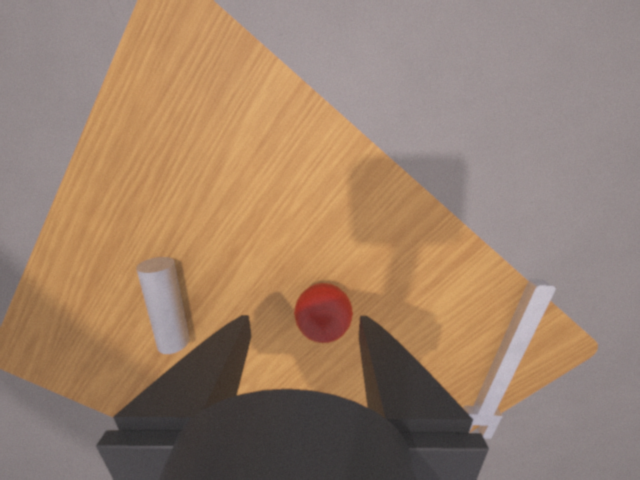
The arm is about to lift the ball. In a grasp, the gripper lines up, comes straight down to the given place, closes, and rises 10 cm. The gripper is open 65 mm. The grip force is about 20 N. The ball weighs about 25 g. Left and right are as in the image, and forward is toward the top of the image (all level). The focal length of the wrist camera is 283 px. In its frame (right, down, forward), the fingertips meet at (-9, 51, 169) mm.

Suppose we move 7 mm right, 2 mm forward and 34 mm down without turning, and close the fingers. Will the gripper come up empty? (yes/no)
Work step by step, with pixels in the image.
Open fingertips: (271, 290) and (363, 290)
Their height above the table: 24 mm
Way in: clear.
The fingers overlap it by 15 mm from their tips.
They meet a corner or a slope.
That's too steep for friction to hold.
Answer: yes

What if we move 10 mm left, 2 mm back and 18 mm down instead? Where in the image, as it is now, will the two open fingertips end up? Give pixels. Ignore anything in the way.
(242, 309) and (341, 310)

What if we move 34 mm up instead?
(234, 372) and (367, 373)
